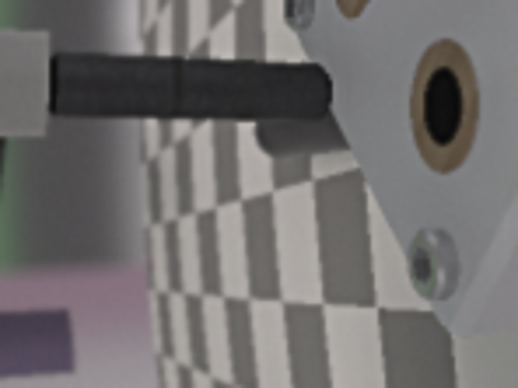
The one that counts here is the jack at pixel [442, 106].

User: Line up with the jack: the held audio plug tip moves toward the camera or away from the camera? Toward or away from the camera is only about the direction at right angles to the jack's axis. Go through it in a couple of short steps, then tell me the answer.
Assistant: Tip at [324, 93], jack at [442, 106]
Gap along the axis ≈ 0.2 mm
Pushed straight in, it lands at [326, 93]
Its miss has a component of 114.4 px away from the camera
Scale that way ≈ 4.61 px/mm
Offset = 114.4 / 4.61 = 24.8 mm
So: toward

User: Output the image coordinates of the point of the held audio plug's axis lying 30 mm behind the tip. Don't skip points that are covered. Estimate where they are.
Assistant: [45, 84]

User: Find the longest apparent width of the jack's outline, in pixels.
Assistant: 80 px

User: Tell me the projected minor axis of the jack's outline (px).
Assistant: 41 px

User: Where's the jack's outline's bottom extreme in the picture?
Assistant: [442, 146]

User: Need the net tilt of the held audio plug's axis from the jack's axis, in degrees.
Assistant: 1 degree
